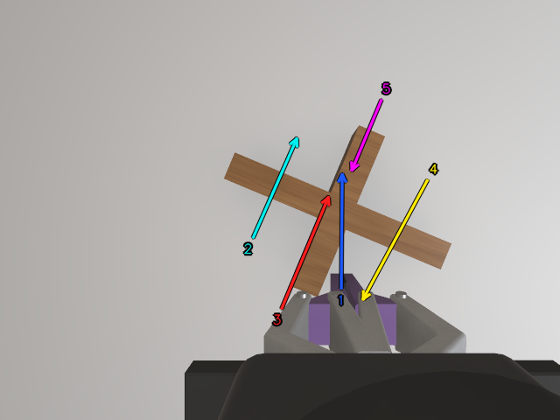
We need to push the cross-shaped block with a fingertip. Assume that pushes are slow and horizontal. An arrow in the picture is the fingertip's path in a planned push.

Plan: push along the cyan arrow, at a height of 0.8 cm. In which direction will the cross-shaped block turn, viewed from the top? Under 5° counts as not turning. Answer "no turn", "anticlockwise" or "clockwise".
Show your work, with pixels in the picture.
The push goes from (253, 237) to (296, 138).
In the picture, it goes mostly up.
The center of mass is at (336, 209).
The push's line passes left of the center of mass.
Pushing up, left of the center of mass, turns it clockwise.
Answer: clockwise
